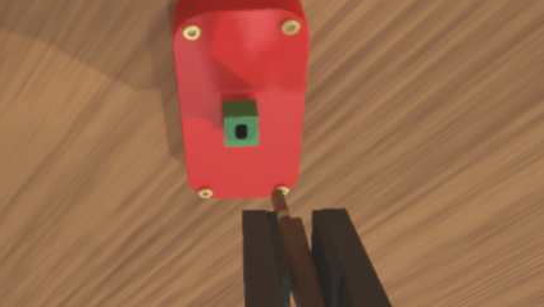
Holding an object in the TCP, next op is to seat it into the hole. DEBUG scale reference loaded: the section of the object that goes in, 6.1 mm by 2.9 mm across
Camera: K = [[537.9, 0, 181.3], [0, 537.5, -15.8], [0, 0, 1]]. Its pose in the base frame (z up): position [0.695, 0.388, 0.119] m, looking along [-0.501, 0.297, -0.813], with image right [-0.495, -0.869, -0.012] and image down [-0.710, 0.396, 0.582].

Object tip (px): [276, 194]
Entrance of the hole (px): [241, 131]
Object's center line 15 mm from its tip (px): [294, 253]
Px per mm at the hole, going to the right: 3.5
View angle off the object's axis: 64 deg
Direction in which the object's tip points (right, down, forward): [-0.15, -0.64, 0.75]
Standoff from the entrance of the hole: 19.9 mm
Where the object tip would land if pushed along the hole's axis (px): [267, 131]
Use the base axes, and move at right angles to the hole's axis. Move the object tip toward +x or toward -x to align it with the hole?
+x
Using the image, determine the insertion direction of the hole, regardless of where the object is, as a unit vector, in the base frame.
[0.00, 0.00, -1.00]
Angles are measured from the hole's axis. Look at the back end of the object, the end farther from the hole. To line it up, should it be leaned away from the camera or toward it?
Toward it
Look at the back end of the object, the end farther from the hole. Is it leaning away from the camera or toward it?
Away
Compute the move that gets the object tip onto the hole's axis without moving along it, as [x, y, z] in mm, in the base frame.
[3.6, 6.5, 0.0]
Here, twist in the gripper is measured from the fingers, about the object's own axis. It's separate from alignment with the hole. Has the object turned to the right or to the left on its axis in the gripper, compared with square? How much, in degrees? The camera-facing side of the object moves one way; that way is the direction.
0 deg
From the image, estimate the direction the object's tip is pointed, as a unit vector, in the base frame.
[0.15, 0.10, -0.98]
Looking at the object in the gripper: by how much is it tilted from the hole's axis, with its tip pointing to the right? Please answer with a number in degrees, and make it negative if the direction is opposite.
-9
